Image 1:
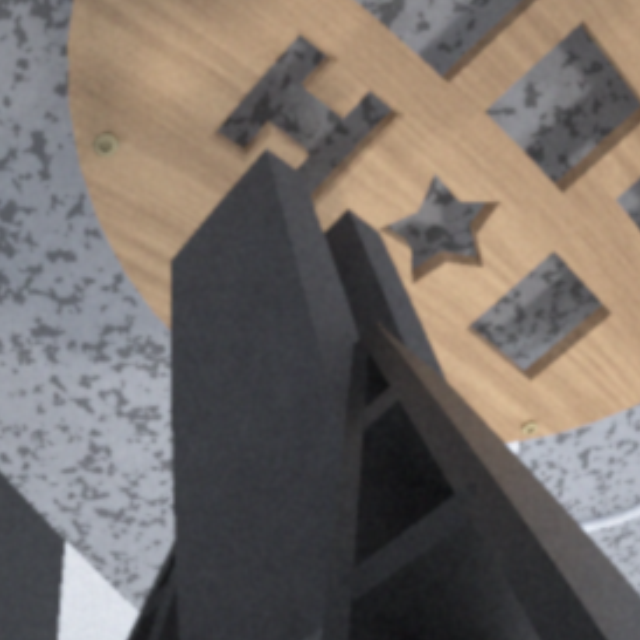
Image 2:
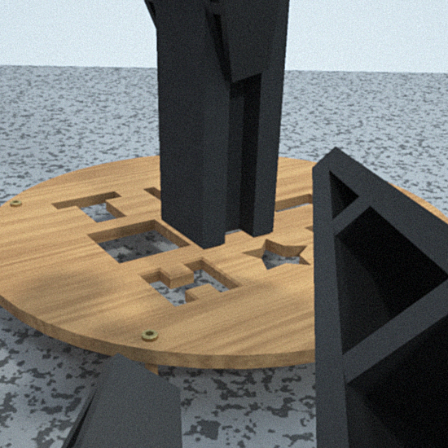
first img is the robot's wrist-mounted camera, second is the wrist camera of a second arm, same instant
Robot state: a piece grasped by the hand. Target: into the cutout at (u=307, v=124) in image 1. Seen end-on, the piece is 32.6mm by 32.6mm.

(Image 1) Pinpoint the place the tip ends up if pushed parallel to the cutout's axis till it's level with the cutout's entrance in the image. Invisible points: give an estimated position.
[263, 182]
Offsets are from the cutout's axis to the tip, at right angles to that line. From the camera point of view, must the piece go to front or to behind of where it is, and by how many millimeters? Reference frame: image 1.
To front, 12.4 mm
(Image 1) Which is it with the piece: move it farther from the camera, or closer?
Move it closer to the camera, 12.4 mm.
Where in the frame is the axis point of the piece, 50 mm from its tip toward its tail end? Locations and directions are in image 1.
[309, 394]
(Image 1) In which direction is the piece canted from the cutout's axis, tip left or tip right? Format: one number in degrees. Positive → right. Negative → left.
-1
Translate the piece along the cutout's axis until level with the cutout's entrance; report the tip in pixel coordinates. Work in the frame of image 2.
[215, 296]
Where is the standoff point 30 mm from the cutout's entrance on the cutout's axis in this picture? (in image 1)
[326, 171]
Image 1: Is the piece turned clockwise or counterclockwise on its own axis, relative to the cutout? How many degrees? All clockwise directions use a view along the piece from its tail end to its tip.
Clockwise, 1°
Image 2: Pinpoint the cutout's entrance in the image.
[189, 279]
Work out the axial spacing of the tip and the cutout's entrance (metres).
0.0316 m
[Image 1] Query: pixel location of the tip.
[275, 241]
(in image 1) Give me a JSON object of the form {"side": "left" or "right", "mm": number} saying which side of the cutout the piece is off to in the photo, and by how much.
{"side": "left", "mm": 14.7}
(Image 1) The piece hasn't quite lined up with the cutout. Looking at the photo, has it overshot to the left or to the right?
It has overshot to the left.
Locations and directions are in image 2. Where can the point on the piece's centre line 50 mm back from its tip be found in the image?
[219, 99]
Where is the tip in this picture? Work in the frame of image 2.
[216, 228]
